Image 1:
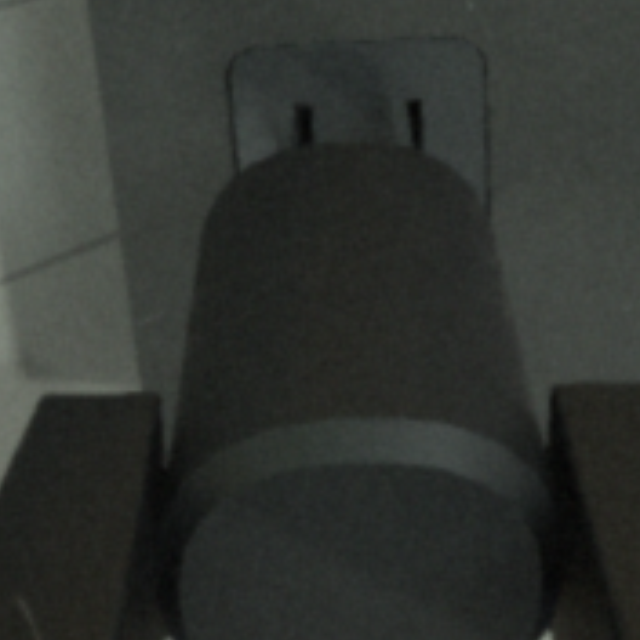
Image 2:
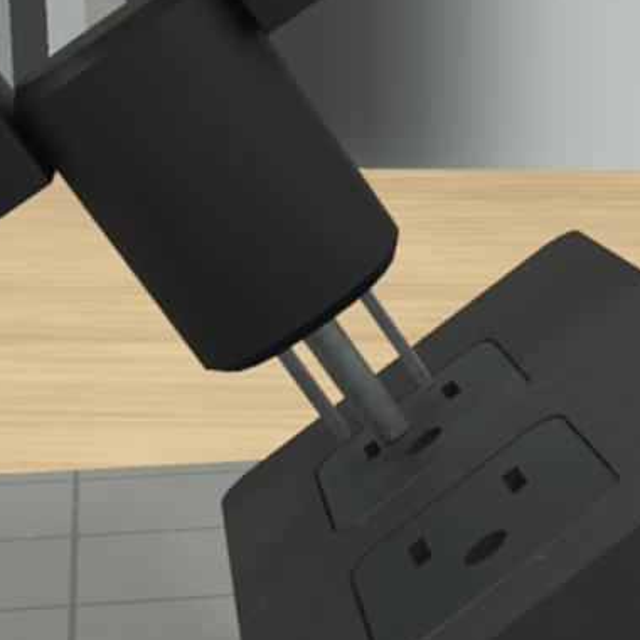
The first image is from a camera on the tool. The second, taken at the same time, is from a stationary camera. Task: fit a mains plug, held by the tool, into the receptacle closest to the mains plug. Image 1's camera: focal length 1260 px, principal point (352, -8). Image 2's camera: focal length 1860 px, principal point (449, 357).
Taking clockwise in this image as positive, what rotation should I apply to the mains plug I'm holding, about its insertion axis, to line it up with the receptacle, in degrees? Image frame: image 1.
-3.2°

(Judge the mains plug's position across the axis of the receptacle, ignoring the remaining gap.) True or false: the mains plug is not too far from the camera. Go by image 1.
True

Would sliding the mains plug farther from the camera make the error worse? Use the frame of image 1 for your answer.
No

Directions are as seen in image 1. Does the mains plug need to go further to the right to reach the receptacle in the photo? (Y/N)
Y

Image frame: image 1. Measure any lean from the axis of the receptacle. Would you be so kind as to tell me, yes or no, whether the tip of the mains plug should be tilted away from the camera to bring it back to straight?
Yes

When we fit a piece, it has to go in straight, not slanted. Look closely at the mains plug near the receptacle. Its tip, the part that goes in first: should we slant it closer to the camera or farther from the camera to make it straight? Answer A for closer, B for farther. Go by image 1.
B

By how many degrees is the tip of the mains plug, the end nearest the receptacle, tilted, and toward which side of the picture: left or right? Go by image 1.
2.6° to the left

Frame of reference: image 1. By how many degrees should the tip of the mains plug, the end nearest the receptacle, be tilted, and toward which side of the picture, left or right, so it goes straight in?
2.6° to the right
